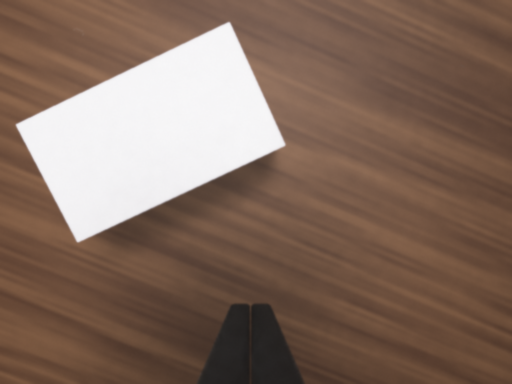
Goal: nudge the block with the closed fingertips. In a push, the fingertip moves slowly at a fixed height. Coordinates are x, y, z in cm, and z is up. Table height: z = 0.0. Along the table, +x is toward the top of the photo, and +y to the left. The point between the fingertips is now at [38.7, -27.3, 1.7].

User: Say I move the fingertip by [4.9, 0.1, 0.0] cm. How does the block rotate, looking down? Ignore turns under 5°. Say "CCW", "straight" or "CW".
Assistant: CCW

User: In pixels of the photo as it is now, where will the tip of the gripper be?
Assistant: [247, 101]

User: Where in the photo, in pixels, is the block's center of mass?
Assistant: [166, 137]

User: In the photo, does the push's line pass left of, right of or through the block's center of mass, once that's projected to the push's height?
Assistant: Right of it

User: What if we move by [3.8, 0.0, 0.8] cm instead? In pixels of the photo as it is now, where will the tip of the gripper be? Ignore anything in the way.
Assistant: [250, 155]

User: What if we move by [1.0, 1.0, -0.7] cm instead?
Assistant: [212, 264]
